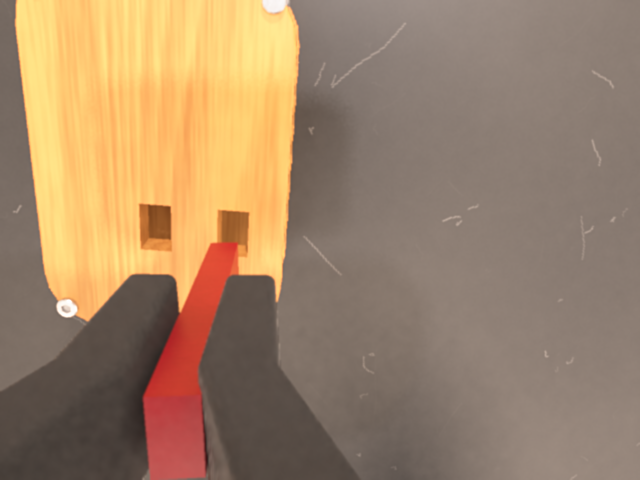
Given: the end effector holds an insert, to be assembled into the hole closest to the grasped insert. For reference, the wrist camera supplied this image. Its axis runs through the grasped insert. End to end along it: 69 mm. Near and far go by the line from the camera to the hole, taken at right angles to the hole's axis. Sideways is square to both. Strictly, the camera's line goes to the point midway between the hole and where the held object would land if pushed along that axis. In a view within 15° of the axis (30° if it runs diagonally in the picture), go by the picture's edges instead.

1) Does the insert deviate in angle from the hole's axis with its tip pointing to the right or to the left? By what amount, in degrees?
left, 1.1 degrees

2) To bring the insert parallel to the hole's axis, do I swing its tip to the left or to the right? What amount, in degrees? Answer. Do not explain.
right, 1.1 degrees

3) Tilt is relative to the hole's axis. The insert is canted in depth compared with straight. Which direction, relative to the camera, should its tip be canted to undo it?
Toward the camera

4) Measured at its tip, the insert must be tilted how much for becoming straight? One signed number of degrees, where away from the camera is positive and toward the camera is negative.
-8.8°

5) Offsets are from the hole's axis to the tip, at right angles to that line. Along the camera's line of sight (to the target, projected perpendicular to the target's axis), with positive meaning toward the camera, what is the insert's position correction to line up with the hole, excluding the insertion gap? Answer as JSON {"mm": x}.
{"mm": 4}

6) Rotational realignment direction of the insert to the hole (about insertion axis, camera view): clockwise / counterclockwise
clockwise

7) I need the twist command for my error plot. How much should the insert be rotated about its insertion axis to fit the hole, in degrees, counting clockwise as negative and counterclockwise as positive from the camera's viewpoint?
-4.2°

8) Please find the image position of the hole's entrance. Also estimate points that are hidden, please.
(232, 233)

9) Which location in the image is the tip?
(225, 264)

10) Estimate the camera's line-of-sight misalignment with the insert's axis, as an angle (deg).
17.6 degrees

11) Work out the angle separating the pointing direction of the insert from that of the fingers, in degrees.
8.9 degrees

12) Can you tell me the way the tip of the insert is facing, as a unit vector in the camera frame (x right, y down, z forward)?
[-0.09, -0.25, 0.96]

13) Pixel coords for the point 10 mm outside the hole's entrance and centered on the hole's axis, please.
(226, 249)

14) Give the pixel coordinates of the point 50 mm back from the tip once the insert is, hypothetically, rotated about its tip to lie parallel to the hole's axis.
(176, 401)

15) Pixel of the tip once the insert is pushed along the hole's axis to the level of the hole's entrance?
(230, 249)
